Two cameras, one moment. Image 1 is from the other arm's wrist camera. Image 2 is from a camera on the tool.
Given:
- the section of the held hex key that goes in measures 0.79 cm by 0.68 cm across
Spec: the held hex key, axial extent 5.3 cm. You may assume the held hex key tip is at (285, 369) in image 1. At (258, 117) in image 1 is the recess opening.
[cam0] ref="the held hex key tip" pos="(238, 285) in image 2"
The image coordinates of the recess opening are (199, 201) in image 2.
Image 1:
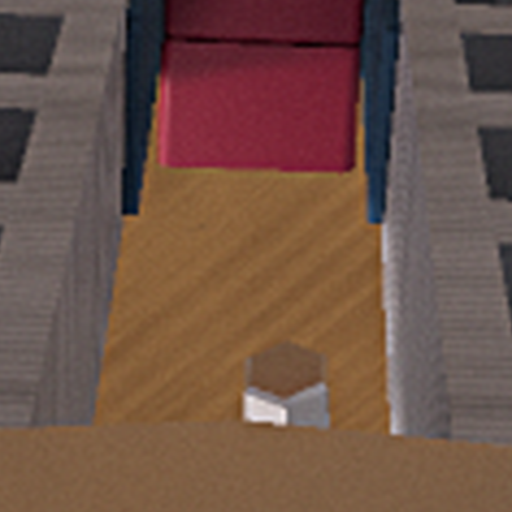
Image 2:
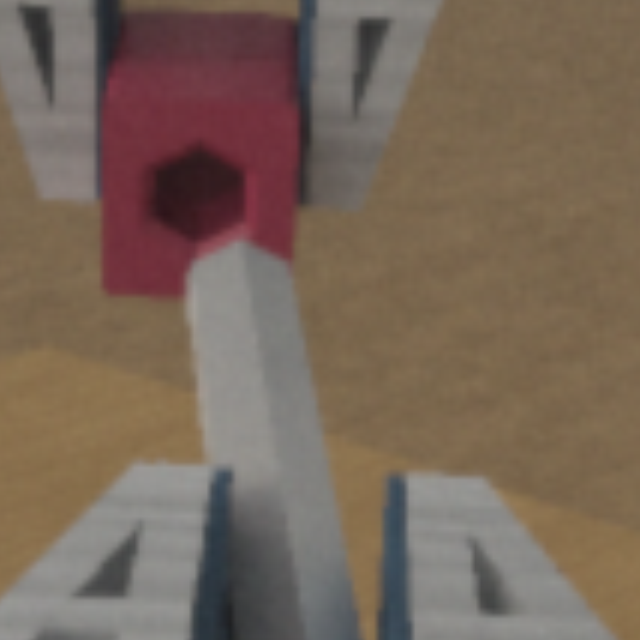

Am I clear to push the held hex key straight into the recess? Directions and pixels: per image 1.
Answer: No. Swing the held hex key's tail end 5.5° left and 6.4° closer to the camera, pivoting on its leading end. Shift the held hex key 3.4 mm left and 2.3 mm farther from the camera. Then slide it straight in.
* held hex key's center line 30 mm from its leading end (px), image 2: (278, 544)
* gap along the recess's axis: 21.6 mm
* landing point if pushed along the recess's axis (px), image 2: (242, 174)
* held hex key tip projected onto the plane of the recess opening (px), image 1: (299, 133)
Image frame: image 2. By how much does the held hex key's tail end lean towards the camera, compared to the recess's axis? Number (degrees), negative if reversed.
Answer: -6.2
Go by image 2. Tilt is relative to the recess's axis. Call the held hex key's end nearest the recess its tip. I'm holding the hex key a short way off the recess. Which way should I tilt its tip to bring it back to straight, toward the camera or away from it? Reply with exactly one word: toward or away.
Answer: away
